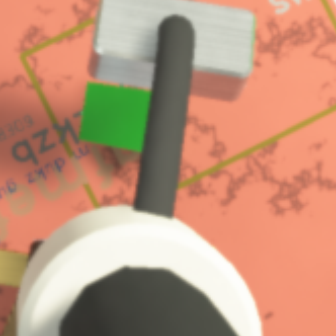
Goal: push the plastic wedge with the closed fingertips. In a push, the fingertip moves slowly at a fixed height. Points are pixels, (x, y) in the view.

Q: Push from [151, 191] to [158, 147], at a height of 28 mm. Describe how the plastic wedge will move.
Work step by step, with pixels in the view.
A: In the view, it goes mostly up.
The center of mass is at [132, 118].
The push's line passes right of the center of mass.
Pushing up, right of the center of mass, turns it counterclockwise.
Answer: It slides, and turns counterclockwise by about 10° (seen from above).
